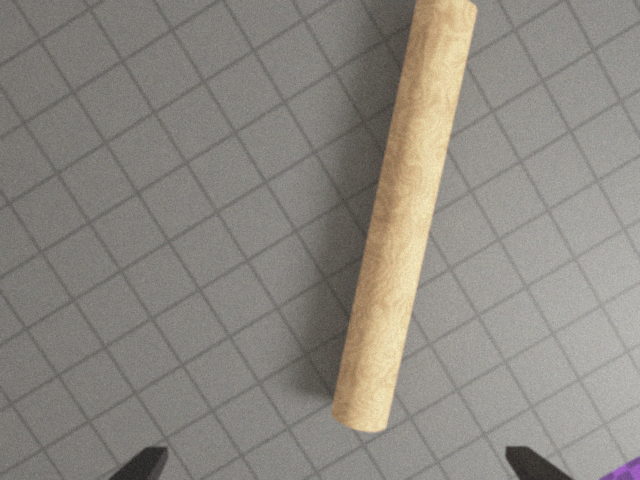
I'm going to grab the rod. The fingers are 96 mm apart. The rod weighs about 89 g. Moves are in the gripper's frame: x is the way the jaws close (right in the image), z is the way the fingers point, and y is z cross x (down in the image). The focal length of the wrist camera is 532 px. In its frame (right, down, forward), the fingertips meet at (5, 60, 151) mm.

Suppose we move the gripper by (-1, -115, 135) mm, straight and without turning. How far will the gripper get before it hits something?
About 148 mm

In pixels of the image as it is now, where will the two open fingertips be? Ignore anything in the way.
(232, 108) and (418, 110)

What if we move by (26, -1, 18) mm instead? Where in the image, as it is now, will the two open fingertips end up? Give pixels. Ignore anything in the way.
(265, 420) and (565, 420)

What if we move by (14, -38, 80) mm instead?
(249, 275) and (473, 275)

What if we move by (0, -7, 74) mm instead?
(215, 350) and (442, 350)

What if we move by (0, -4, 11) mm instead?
(177, 422) and (493, 421)

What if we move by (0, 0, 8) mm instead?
(175, 439) and (496, 438)
